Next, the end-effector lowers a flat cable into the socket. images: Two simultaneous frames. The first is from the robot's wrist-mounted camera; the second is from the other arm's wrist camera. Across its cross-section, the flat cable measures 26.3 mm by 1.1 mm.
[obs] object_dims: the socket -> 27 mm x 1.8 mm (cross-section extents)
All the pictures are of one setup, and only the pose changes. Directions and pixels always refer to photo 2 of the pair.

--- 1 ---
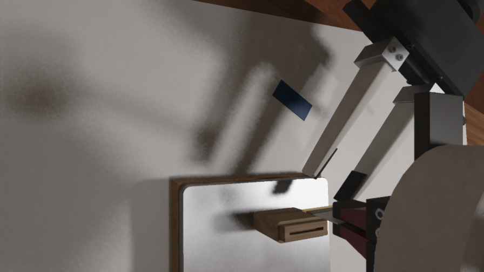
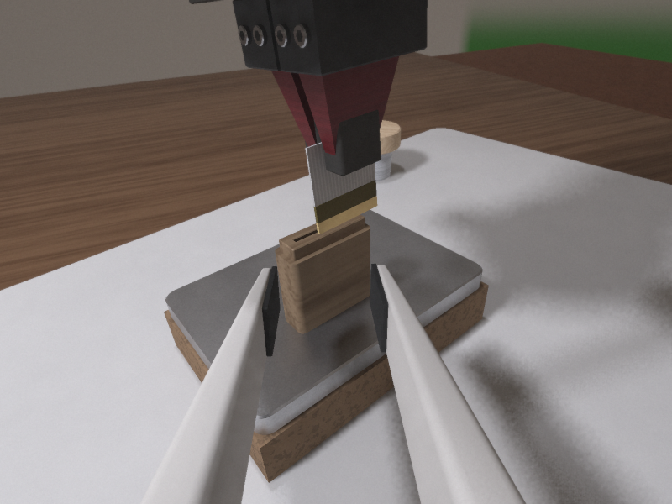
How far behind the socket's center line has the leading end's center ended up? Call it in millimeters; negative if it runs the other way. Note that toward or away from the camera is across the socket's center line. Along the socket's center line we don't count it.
-14.2
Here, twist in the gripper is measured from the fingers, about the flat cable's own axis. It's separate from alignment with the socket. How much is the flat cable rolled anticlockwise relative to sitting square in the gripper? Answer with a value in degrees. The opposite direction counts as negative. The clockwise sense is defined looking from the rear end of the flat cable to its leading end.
0
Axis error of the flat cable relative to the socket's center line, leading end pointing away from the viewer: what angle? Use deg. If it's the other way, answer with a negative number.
-1
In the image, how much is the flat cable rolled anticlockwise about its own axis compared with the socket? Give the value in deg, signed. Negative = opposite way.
1
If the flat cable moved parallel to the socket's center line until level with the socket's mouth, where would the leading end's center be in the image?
(349, 246)
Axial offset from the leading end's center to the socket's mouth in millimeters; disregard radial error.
11.2 mm

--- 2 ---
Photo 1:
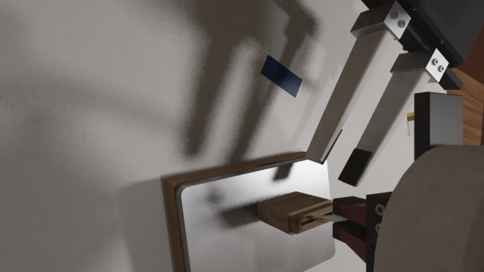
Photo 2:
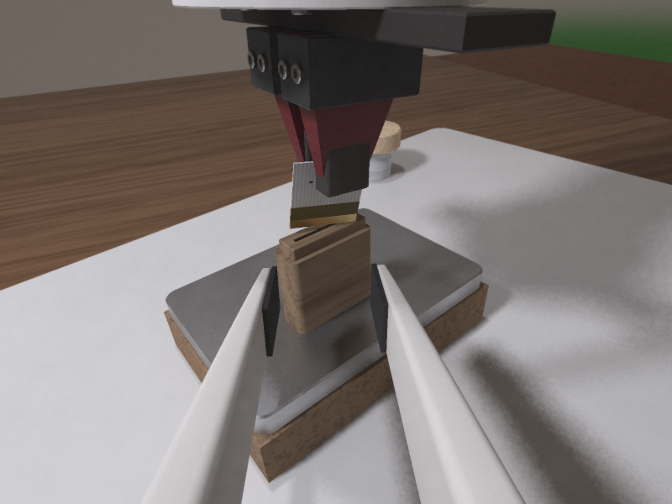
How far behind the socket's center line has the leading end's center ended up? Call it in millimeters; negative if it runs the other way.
0.0
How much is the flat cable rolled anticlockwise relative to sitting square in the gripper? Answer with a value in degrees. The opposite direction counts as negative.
-14
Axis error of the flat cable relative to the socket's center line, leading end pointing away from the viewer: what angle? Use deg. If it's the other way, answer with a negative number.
13
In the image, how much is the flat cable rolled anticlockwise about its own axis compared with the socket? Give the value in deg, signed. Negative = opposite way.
-21
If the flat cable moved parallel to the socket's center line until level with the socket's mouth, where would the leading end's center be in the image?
(323, 227)
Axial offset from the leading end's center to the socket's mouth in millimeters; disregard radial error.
1.6 mm

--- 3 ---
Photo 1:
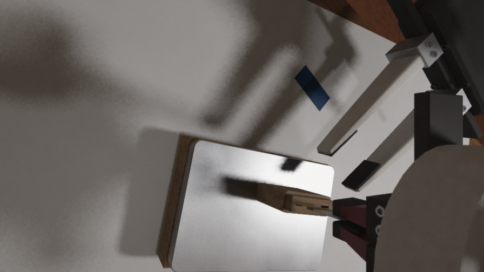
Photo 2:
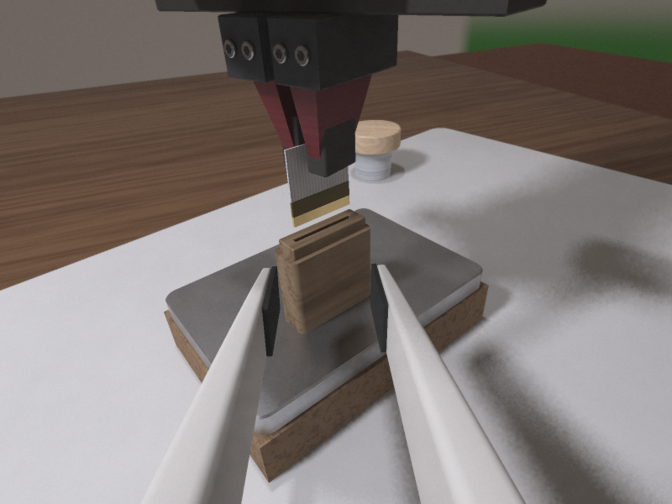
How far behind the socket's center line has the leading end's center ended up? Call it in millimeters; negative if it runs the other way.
0.0
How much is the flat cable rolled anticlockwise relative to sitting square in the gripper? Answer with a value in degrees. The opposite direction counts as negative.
-11
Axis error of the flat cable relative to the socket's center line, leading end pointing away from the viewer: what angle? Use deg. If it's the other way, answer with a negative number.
0
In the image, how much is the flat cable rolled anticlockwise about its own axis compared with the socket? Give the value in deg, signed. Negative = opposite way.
0
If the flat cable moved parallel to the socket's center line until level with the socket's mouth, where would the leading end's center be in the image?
(323, 227)
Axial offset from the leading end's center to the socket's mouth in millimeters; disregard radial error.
5.6 mm

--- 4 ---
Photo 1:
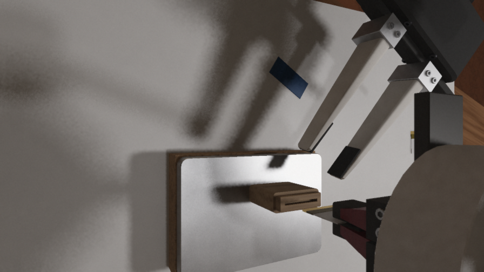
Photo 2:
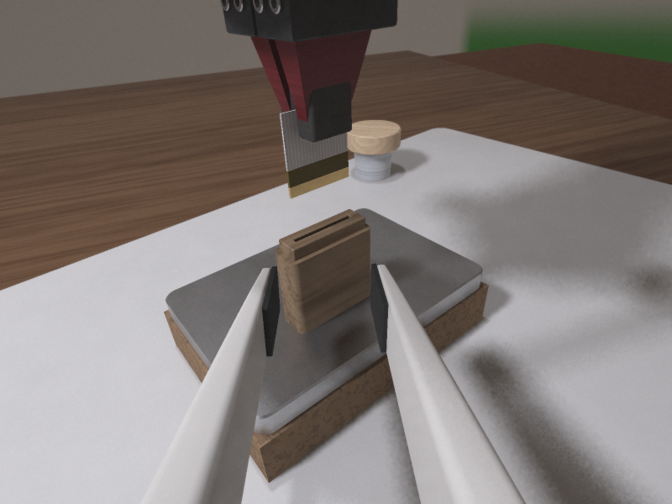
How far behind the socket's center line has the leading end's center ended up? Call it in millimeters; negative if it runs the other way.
0.0
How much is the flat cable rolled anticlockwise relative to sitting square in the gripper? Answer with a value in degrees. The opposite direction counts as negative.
0
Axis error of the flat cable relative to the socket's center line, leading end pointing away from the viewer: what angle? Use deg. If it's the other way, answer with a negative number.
0
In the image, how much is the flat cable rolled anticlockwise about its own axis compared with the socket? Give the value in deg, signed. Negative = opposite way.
0
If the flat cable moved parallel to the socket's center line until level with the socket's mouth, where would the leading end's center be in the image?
(323, 227)
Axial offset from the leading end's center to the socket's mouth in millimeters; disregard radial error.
17.3 mm

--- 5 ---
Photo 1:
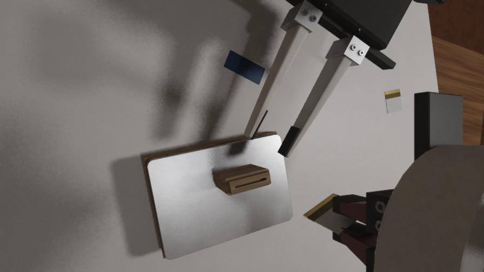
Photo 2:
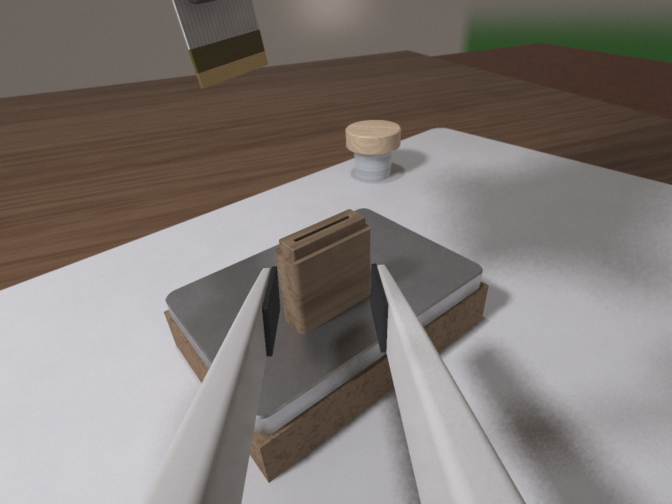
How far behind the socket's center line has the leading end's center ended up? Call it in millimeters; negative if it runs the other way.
-3.2
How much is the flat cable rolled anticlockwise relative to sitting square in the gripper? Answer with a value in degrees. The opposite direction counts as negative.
26
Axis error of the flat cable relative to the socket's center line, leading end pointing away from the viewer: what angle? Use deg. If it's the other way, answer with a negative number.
-1
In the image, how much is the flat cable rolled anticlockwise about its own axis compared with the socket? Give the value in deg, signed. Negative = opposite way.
15
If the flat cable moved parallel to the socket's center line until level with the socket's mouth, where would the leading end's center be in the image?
(264, 238)
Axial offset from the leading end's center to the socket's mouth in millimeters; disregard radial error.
57.4 mm
